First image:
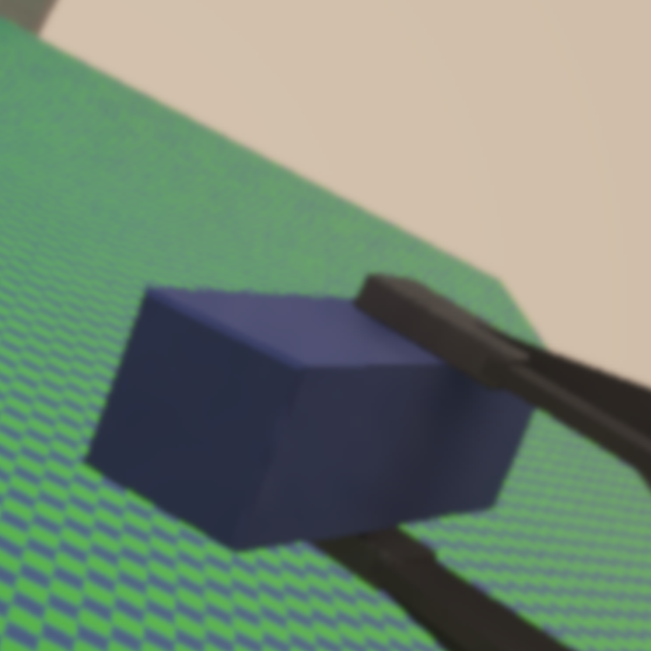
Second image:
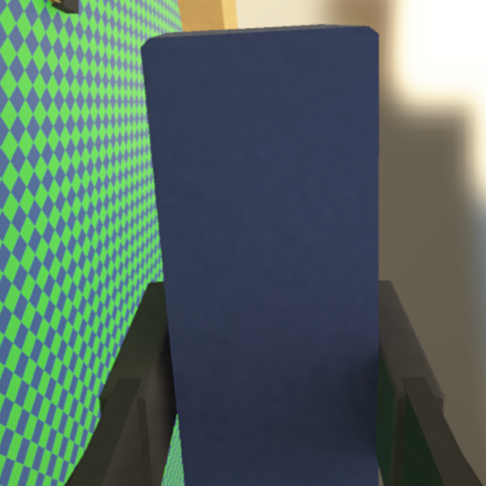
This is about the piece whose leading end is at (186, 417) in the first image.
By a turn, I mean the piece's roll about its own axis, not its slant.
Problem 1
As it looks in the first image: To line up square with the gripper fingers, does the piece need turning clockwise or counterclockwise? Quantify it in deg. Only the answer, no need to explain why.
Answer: clockwise, 6°

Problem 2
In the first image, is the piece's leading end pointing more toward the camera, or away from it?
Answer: toward

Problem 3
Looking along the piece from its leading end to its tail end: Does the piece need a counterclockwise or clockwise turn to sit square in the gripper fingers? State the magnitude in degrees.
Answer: clockwise, 6°
